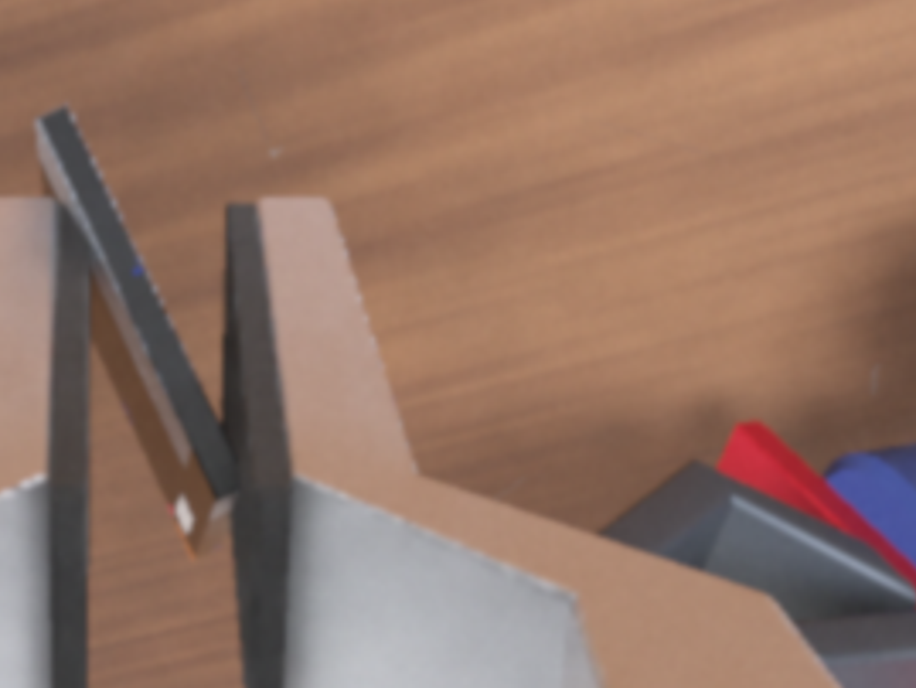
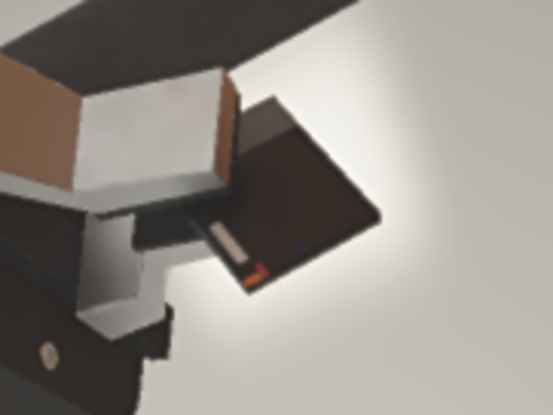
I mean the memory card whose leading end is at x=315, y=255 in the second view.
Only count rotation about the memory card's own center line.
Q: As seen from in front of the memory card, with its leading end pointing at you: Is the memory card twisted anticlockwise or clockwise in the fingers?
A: Clockwise
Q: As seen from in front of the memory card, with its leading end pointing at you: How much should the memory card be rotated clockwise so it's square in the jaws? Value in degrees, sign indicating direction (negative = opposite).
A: -25
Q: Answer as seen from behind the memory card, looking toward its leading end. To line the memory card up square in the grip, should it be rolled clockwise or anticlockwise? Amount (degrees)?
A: 25° clockwise
